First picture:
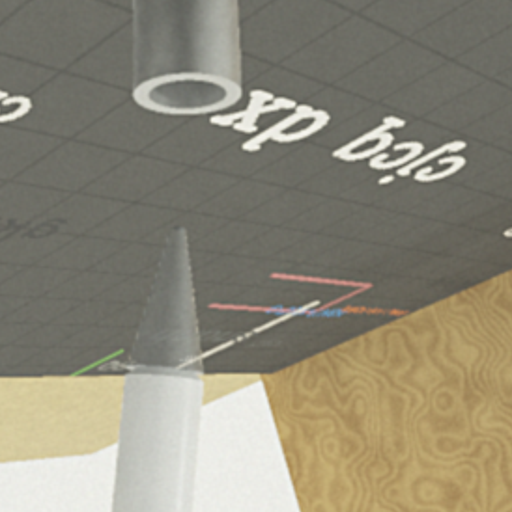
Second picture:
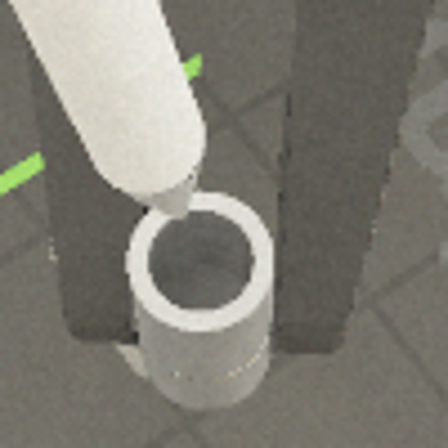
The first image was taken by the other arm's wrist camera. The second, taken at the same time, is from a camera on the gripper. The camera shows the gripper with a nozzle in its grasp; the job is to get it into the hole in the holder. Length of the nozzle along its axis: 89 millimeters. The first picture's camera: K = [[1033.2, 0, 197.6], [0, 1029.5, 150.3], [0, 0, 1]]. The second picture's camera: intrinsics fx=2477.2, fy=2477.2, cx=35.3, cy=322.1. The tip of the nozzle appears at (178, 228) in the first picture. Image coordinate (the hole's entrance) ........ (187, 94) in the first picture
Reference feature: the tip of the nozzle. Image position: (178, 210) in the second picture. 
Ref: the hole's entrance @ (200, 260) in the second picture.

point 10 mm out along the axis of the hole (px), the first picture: (189, 171)
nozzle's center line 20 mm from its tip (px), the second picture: (142, 129)
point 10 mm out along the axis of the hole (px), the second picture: (198, 226)
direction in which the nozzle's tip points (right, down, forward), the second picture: [0.19, 0.27, 0.94]
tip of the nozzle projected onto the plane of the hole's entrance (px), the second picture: (183, 268)
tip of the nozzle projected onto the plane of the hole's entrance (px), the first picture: (175, 97)
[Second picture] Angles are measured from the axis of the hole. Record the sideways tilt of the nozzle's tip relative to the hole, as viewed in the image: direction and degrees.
Right, 6°
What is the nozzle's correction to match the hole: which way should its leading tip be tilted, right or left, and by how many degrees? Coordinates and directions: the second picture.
Left, 6 degrees
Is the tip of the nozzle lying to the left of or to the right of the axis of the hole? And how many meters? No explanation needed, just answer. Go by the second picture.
left, 0.0016 m
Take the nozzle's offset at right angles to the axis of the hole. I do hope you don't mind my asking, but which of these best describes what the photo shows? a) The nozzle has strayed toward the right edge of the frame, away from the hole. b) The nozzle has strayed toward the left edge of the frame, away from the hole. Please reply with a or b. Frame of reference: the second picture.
b
